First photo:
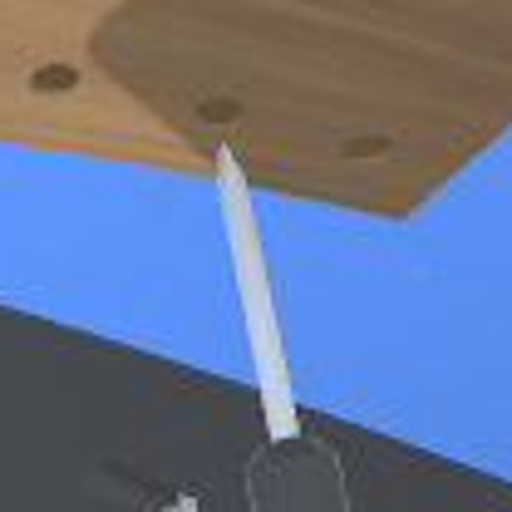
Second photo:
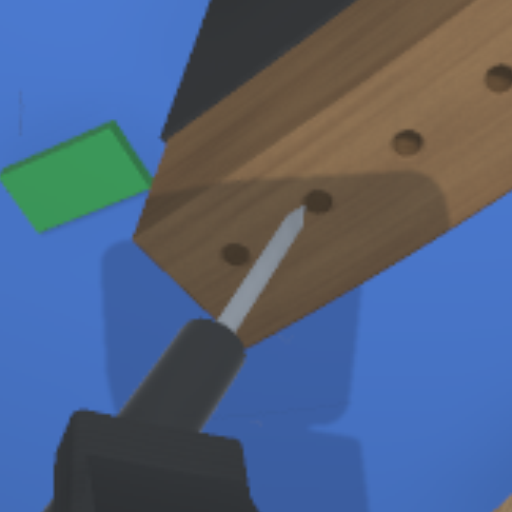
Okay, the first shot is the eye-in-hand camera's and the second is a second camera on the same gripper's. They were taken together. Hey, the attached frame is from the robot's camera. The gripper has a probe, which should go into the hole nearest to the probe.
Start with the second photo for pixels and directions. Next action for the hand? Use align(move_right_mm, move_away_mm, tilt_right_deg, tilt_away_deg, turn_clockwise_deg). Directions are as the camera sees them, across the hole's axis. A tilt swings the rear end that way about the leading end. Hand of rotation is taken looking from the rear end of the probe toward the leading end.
align(2.0, 0.6, 16, -2, 0)
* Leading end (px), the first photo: (223, 143)
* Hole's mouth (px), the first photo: (220, 115)
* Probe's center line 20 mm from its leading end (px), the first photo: (267, 350)
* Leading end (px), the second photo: (303, 206)
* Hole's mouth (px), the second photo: (318, 204)
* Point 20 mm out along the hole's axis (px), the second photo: (310, 294)
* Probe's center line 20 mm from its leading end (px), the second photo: (247, 293)
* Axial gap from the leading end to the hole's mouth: 1.8 mm
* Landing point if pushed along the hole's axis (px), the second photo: (304, 199)
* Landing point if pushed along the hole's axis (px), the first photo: (221, 128)

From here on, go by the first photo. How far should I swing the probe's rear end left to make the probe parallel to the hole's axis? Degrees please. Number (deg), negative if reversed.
7

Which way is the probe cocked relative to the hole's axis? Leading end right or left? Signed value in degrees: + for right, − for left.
-7

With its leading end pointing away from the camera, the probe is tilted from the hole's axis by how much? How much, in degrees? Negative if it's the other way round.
-15

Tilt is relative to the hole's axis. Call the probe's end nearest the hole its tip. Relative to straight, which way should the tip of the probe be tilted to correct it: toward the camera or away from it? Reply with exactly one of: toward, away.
away
